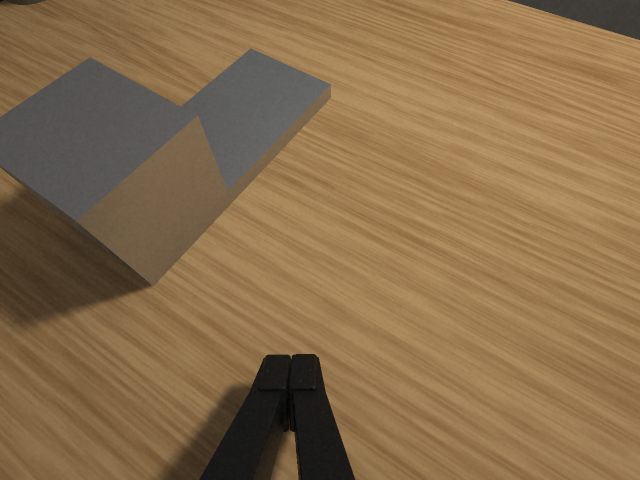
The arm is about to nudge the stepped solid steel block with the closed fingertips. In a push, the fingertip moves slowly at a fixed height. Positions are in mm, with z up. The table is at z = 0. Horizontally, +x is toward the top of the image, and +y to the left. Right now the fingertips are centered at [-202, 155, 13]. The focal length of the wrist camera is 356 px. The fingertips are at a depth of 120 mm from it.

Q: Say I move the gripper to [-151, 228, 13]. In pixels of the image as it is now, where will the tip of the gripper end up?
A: [117, 240]

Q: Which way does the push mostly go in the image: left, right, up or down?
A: left

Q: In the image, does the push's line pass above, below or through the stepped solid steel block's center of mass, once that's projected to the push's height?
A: Below it

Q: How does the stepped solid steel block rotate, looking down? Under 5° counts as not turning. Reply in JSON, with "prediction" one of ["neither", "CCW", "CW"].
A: {"prediction": "CW"}

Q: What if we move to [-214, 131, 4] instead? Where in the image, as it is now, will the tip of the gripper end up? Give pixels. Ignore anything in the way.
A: [363, 413]

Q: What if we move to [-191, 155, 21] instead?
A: [291, 334]
